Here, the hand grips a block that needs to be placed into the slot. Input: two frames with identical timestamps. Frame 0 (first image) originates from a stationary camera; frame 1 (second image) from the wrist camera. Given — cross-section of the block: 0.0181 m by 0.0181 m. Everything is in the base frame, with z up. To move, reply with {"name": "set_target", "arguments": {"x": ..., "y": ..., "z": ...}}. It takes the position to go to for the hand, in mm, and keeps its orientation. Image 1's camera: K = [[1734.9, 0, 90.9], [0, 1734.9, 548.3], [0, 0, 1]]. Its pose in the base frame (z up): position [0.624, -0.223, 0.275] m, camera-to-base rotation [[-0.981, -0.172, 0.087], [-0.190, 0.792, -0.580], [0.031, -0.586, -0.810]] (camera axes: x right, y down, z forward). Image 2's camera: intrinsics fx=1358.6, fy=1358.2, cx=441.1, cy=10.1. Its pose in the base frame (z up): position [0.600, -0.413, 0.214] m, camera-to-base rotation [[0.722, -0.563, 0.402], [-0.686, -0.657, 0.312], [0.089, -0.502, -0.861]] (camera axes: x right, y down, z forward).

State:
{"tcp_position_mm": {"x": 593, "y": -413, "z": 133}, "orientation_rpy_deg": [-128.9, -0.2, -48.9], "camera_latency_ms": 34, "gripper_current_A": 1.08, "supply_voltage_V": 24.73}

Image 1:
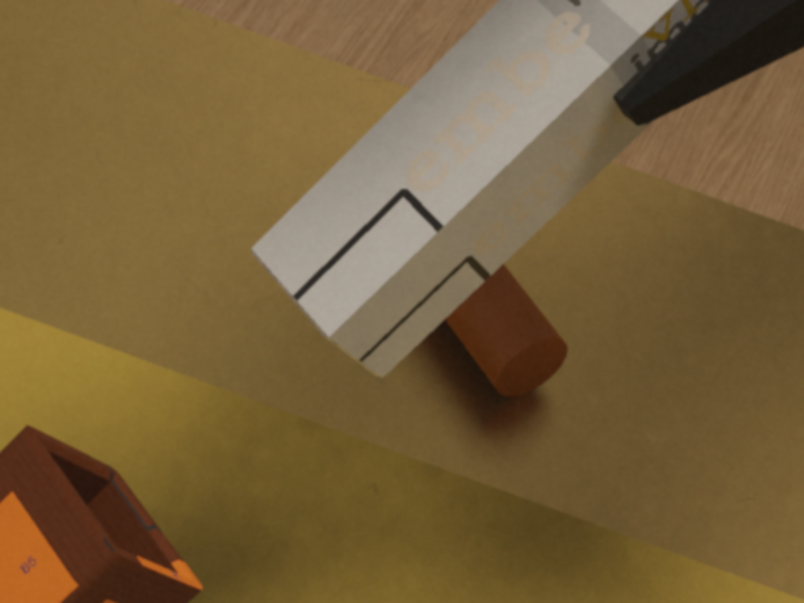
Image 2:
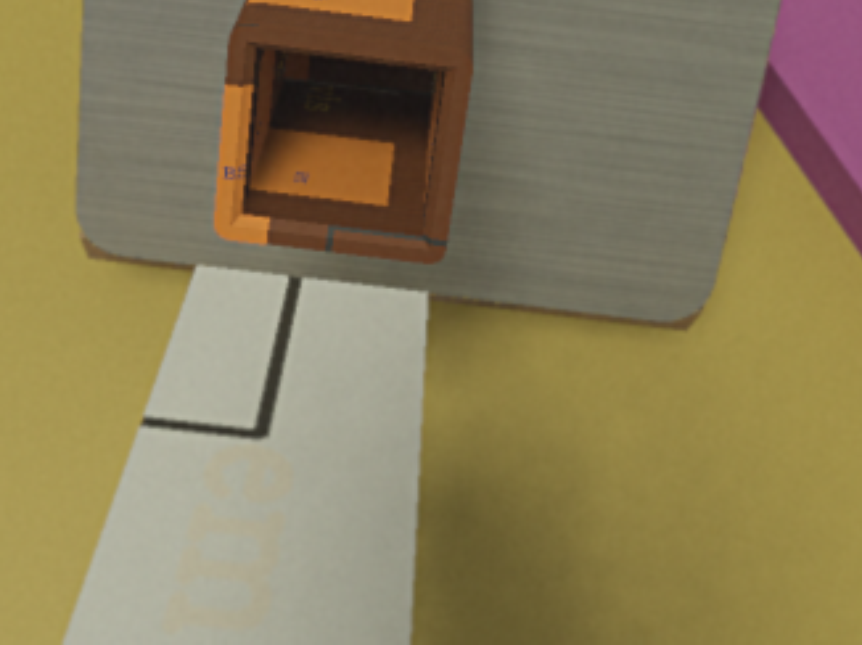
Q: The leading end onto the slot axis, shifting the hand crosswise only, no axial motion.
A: {"name": "set_target", "arguments": {"x": 593, "y": -412, "z": 134}}
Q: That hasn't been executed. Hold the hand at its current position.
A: {"name": "set_target", "arguments": {"x": 593, "y": -413, "z": 133}}
